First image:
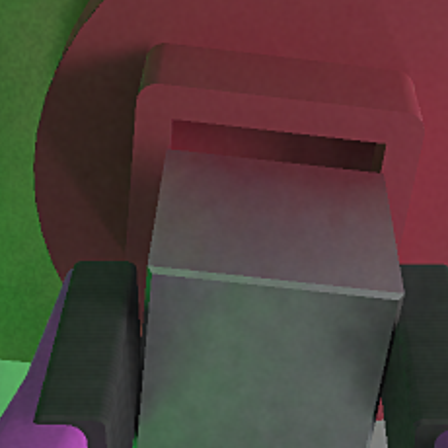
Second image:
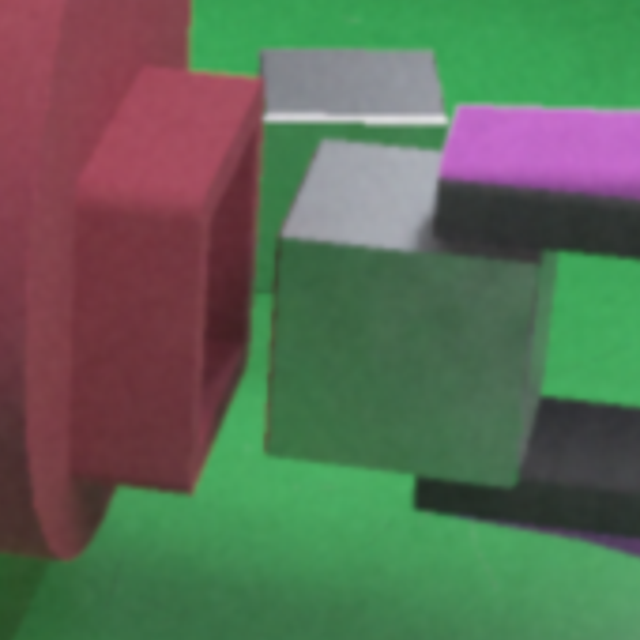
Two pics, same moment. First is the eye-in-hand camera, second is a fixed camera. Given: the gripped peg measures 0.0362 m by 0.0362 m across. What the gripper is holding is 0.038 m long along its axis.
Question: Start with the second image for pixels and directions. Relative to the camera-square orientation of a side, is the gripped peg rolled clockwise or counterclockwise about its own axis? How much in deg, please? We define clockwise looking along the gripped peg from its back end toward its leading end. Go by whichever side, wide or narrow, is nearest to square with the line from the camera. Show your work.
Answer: Across its leading end, its midline runs from (284, 398) to (297, 190)
Square to the camera, that would run from (275, 410) to (305, 181)
So it's rolled about 26° counterclockwise
=> counterclockwise, 26°
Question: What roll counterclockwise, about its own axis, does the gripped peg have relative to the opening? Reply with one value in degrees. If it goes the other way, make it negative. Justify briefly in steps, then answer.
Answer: Across its leading end, its midline runs from (284, 398) to (297, 190)
Matched to the opening, that would run from (284, 398) to (297, 190)
So it's rolled about 0°
=> 0
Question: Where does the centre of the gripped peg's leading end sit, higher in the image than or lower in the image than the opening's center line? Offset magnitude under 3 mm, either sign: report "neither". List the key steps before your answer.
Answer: Leading end at (290, 296), opening at (228, 285)
Gap along the axis ≈ 9.8 mm
Pushed straight in, it lands at (227, 289)
Its miss has a component of 3.7 px down in the image
Scale that way ≈ 6.63 px/mm
Offset = 3.7 / 6.63 = 0.6 mm
=> neither
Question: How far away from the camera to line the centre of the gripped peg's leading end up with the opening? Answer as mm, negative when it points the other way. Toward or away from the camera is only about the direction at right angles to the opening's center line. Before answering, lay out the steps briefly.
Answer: The second image: leading end at (290, 296), opening at (228, 285)
The first image: leading end at (262, 252), opening at (265, 225)
Let g be the gap along the axis, d the offset away from the second image's camera, and s the offset downward in the second image
s ≈ 0.6 mm
In the second image it looks 9.7 mm out along the axis: 0.99 g + 0.15 d = 9.7
In the first image it looks 4.7 mm out along the axis: 0.49 g + 0.73 d - 0.47 s = 4.7
Solving: g = 9.8 mm, d = 0.3 mm
=> -0.3
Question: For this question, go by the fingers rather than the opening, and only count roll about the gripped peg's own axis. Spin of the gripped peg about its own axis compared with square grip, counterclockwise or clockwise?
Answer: clockwise
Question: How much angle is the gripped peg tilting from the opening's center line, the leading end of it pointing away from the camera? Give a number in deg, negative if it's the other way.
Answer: 0
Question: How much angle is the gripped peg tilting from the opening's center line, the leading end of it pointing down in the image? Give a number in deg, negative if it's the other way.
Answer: 0
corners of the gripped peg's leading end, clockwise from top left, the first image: (171, 151), (378, 175), (344, 344), (155, 324)
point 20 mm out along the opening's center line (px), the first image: (265, 284)
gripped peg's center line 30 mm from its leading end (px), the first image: (261, 352)
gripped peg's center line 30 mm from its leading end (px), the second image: (486, 319)
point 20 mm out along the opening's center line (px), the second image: (357, 300)
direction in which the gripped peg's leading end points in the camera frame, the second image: [-0.97, -0.15, 0.21]
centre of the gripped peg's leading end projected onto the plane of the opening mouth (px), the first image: (262, 225)
